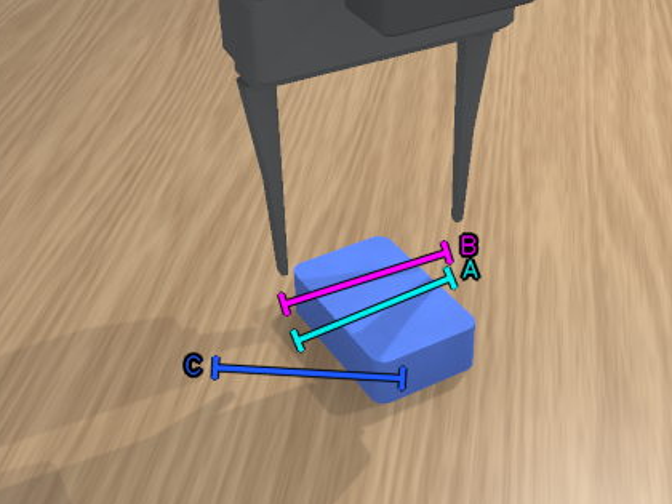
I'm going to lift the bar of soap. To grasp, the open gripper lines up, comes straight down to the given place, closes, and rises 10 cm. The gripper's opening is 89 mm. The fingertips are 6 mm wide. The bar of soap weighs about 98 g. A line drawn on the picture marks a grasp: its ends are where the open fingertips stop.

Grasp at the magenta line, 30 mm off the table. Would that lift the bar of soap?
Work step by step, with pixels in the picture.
Open fingertips: (284, 304) and (446, 252)
Way in: clear.
Between the pads: nothing. They close 4 mm short of it.
Answer: No.
